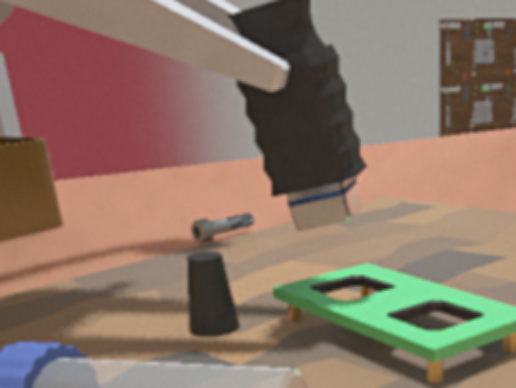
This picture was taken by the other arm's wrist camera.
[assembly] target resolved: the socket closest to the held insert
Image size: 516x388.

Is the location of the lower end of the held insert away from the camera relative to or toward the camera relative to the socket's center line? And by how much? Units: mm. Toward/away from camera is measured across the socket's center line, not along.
Hard to tell from this view: somewhere between 14.0 mm toward and 3.0 mm toward. A closer look or another angle would help.
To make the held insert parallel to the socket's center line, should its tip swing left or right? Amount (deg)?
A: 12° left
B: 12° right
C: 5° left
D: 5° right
A
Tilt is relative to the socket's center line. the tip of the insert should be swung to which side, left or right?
left
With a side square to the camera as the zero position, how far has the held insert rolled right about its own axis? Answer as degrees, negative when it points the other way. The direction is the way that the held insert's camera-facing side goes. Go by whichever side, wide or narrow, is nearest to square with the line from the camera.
-19
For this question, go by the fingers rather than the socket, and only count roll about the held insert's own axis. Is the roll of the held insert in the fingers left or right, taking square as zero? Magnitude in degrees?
0°
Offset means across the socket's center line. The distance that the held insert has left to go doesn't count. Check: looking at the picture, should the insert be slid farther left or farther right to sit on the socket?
Farther right
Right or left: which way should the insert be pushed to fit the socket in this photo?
It should be pushed to the right.
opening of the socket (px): (352, 286)
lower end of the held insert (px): (330, 218)
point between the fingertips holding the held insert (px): (298, 73)
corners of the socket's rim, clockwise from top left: (307, 286), (357, 274), (397, 286), (346, 300)
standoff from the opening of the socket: 26.3 mm
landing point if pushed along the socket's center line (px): (335, 291)
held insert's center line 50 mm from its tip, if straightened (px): (320, 61)
